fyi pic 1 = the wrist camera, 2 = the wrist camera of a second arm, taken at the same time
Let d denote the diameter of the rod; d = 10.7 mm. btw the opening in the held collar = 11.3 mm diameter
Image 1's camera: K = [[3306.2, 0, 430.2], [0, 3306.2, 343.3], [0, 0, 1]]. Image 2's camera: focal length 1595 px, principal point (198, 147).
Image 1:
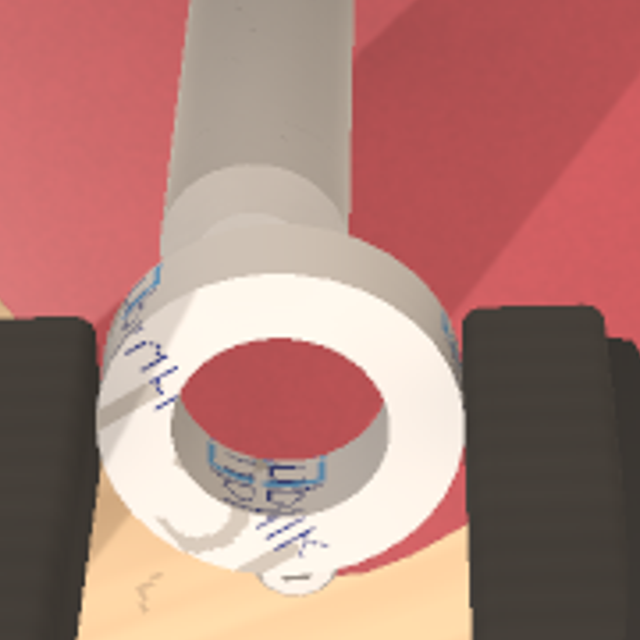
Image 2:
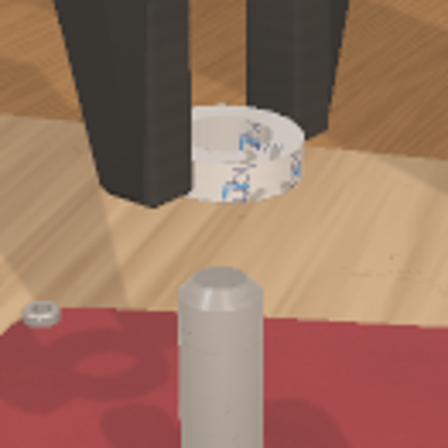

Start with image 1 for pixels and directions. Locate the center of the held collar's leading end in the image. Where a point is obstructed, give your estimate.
(282, 374)

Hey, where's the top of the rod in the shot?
(253, 265)

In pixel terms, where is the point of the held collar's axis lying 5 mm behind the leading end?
(280, 428)

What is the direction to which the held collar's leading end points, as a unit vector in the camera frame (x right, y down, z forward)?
[-0.01, -0.55, 0.83]

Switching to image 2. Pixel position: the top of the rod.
(220, 277)

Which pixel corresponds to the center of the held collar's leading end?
(224, 171)

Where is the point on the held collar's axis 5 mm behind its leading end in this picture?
(226, 134)

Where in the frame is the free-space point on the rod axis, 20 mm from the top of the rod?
(218, 127)

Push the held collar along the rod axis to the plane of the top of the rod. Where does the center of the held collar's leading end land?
(225, 270)

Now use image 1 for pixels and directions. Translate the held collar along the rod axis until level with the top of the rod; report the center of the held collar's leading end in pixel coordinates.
(289, 251)

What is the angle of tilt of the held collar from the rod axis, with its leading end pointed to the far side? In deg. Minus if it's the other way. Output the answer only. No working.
-3

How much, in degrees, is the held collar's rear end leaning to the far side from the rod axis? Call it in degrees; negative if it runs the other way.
+3

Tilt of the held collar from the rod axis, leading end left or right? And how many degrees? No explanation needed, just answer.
0°

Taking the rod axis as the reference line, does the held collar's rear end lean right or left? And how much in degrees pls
0°

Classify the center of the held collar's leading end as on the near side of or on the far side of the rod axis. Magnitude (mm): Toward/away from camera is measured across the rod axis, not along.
near side, 1.0 mm

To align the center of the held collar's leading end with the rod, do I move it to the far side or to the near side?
far side

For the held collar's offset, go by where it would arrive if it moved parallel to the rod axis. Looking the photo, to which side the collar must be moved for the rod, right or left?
Left

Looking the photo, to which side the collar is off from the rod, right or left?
Right

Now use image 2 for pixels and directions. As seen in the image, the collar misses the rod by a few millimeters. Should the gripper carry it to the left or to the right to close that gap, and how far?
To the left, 0.7 mm

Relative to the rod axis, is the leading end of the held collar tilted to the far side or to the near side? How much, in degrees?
far side, 2°
